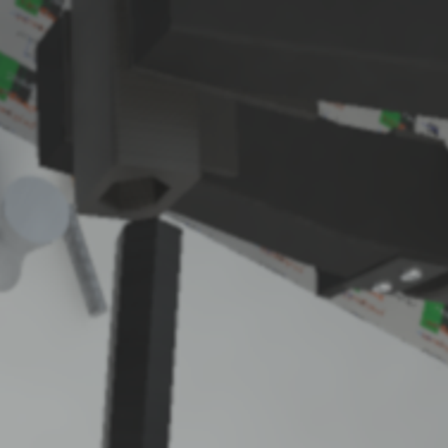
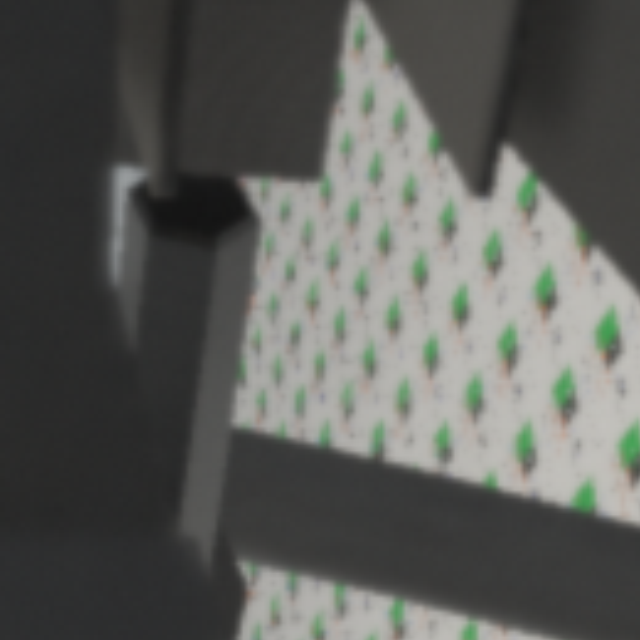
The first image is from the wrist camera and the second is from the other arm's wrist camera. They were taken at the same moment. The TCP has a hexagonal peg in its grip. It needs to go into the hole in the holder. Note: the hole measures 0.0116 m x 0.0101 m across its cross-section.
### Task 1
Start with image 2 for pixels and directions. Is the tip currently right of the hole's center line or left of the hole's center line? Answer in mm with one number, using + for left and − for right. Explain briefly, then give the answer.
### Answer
Tip at x=194, y=197, hole at x=208, y=120
Gap along the axis ≈ 6.2 mm
Pushed straight in, it lands at x=202, y=134
Its miss has a component of 4.3 px left
Scale that way ≈ 12.81 px/mm
Offset = 4.3 / 12.81 = 0.3 mm
So: 0.3

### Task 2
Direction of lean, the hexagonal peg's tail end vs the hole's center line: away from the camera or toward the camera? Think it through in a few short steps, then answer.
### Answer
Tip at x=194, y=197
30 mm back along its center line: x=162, y=449
If it were straight, that would be at x=163, y=474
The difference has a component of 23.0 px away from the camera
At about 7.84 px/mm, that's 23.0 / 7.84 = 2.9 mm
Its tail end leans asin(2.9 / 30) = 6° that way, so its tip points toward the camera
So: Away

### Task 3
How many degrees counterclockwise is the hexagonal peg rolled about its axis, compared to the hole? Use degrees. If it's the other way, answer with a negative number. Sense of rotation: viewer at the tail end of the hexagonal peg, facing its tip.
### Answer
13

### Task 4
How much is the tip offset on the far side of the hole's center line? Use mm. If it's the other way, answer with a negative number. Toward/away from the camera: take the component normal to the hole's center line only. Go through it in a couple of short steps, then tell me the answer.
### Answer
Image 2: tip at x=194, y=197, hole at x=208, y=120
Image 1: tip at x=149, y=231, hole at x=135, y=195
Let g be the gap along the axis, d the offset away from image 2's camera, and s the offset to the right in image 2
s ≈ -0.3 mm
In image 2 it looks 6.4 mm out along the axis: 0.84 g - 0.54 d = 6.4
In image 1 it looks 2.1 mm across the axis (right is positive): -0.94 d - 0.35 s = 2.1
Solving: g = 6.3 mm, d = -2.1 mm
So: -2.1

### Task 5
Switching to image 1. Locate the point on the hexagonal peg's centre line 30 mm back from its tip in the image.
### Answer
x=137, y=408

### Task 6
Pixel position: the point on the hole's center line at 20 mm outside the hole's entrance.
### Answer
x=138, y=313

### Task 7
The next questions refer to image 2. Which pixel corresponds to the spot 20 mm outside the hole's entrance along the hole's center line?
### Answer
x=185, y=316

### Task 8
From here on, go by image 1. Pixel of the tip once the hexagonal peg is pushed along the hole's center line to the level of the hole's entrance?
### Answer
x=148, y=195
